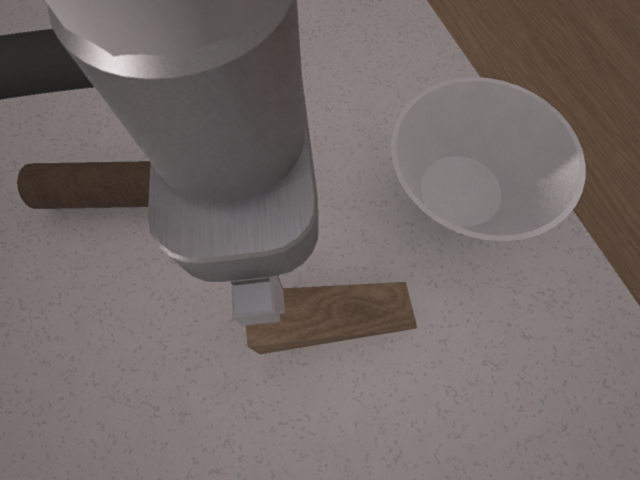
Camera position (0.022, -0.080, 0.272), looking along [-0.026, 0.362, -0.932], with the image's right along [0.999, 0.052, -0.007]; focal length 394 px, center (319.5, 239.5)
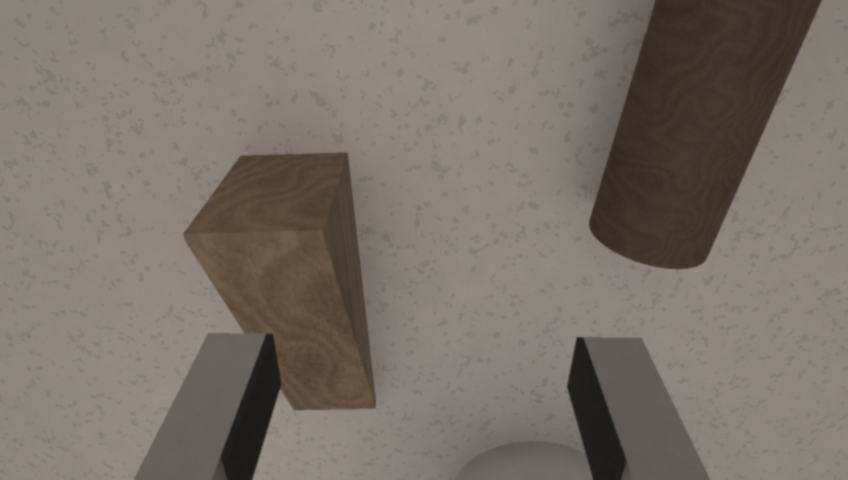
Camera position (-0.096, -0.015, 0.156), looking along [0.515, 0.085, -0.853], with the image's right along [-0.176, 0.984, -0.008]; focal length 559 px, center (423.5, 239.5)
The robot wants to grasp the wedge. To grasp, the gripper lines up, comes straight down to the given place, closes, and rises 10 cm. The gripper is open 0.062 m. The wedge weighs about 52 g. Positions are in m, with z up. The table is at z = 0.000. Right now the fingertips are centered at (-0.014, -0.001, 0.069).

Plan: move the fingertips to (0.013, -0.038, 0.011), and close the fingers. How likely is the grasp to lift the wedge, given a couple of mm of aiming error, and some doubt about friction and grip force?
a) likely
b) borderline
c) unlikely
a

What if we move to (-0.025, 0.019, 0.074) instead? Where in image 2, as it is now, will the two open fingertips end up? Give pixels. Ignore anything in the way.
(375, 348) and (692, 351)

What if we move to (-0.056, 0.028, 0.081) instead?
(452, 243) and (846, 247)

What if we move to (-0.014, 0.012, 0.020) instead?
(361, 246) and (577, 248)

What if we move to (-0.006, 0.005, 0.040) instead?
(324, 304) and (559, 306)

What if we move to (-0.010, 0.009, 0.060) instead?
(328, 352) and (598, 355)

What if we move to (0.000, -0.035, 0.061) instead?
(134, 359) and (402, 362)

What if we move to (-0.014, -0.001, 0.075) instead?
(270, 381) and (578, 384)

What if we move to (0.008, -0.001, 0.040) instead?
(298, 341) and (524, 344)
